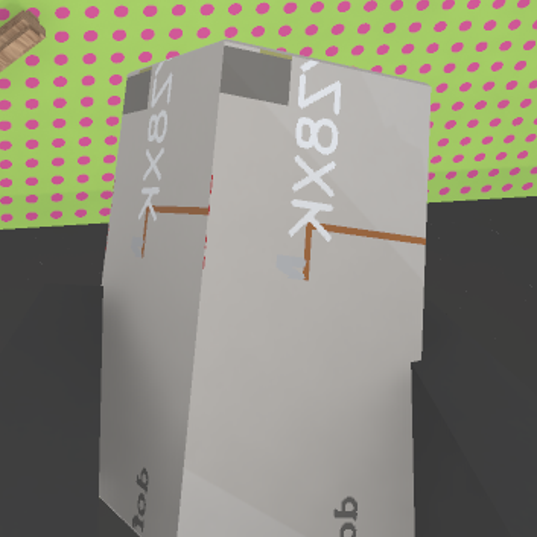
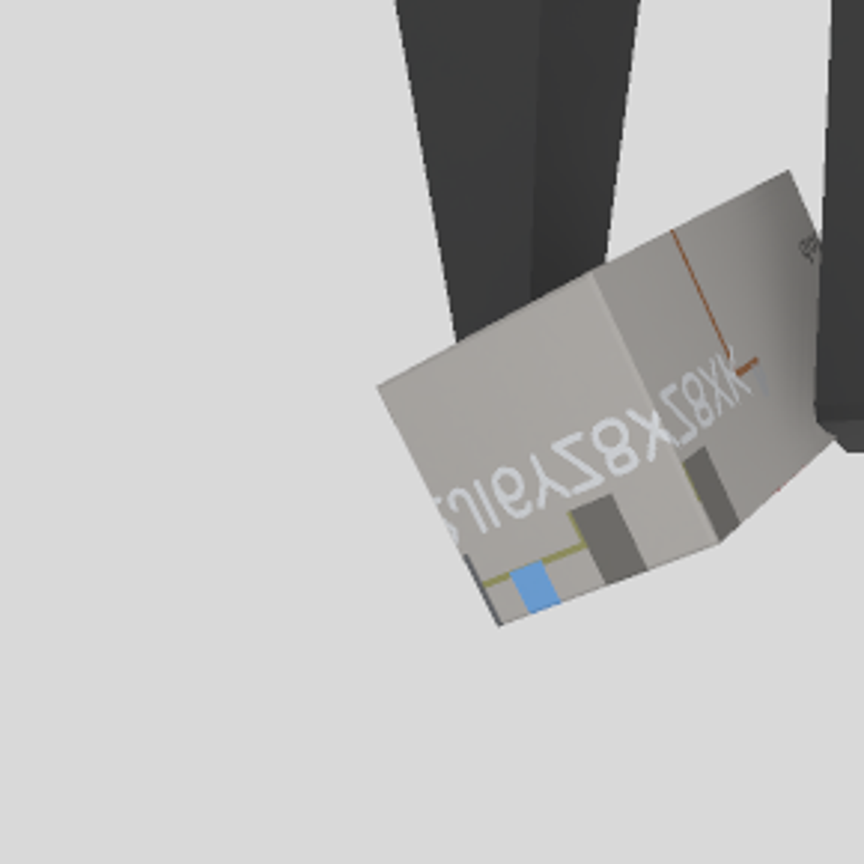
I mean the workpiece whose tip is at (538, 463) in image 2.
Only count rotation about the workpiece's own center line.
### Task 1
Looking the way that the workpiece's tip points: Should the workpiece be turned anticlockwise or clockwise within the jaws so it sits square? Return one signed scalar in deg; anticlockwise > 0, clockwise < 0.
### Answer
20
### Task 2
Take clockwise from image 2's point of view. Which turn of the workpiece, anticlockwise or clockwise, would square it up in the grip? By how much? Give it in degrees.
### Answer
20 degrees clockwise
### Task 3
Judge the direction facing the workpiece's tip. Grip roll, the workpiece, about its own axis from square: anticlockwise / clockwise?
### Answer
anticlockwise
